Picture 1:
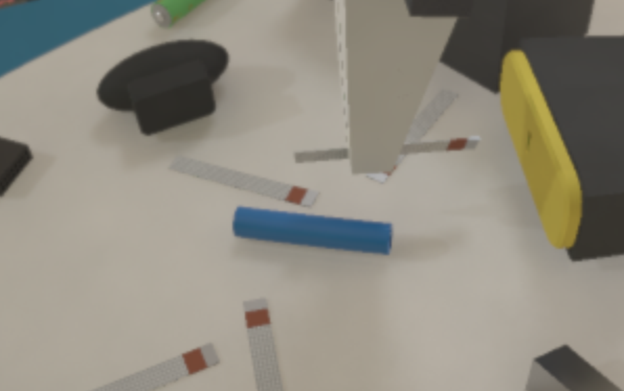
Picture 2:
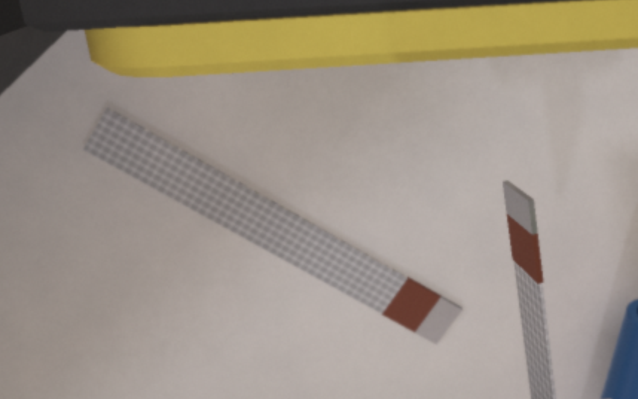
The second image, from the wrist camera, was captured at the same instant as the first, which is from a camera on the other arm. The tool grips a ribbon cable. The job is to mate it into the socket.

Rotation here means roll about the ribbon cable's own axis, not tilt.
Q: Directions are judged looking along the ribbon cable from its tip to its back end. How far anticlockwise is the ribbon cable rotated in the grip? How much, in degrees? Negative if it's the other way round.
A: +21
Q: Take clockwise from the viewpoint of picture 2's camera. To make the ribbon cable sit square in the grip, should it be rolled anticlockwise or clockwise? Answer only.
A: clockwise
